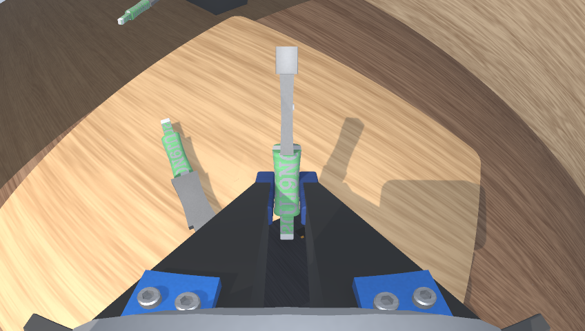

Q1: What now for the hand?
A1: Tilt the gripped part's rear end 5.9 degrees left and 4.7 degrees towards the camera, pivoting on its tip. Turn it 30.3 degrees counterclockwise, as seen from its rear end. Shift the gripped part 8.7 mm right and 2.2 mm away from the camera. Then slide it straight in.
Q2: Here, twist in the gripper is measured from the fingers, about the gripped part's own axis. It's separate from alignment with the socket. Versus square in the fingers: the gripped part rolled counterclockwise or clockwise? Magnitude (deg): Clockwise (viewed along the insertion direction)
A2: Unclear from this view: somewhere between 8.0 degrees clockwise and 21.0 degrees counterclockwise. I'd look again from closer, or from another side.
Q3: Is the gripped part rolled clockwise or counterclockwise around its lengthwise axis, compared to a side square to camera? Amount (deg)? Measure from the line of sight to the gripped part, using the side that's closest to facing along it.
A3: Hard to tell from this view: probably between 19.0 degrees clockwise and 10.0 degrees counterclockwise. A closer look or another angle would help.
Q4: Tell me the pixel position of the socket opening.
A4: x=303, y=232
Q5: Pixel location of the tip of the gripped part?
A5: x=286, y=235
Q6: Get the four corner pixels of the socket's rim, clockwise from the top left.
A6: x=294, y=231, x=305, y=225, x=313, y=232, x=301, y=238
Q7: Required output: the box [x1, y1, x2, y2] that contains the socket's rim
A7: [294, 225, 313, 238]
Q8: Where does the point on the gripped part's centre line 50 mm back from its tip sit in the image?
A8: x=286, y=140
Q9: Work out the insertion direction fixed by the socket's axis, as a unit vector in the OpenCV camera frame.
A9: [0.10, 0.88, 0.46]
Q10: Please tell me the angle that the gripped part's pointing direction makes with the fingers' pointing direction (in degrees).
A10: 90.0 degrees
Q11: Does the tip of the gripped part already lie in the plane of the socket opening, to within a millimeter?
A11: yes
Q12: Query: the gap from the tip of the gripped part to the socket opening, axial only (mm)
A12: 0.6 mm
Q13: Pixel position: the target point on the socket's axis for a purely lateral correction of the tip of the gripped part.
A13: x=303, y=231
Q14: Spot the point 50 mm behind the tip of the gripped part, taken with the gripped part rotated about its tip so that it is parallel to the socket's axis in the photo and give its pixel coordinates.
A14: x=274, y=144
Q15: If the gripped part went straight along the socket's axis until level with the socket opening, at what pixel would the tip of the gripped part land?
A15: x=287, y=236
